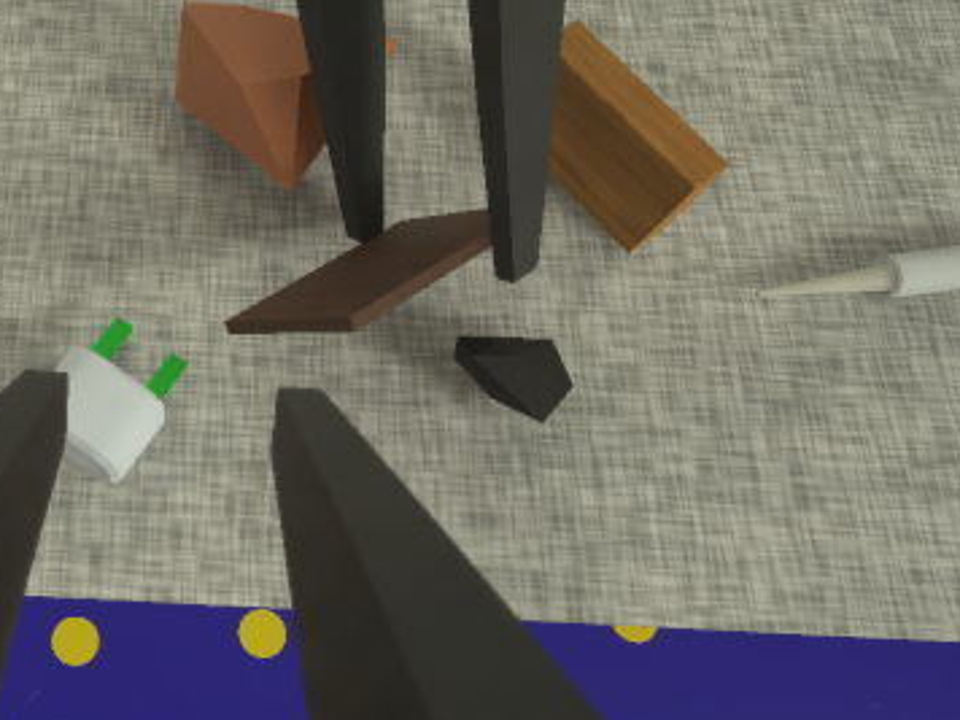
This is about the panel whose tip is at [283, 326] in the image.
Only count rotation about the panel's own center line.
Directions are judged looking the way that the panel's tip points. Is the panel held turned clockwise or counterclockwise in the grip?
Clockwise
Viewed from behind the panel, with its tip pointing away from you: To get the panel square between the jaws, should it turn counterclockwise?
Yes
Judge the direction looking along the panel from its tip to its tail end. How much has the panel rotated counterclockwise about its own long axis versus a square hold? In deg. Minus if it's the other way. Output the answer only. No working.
18
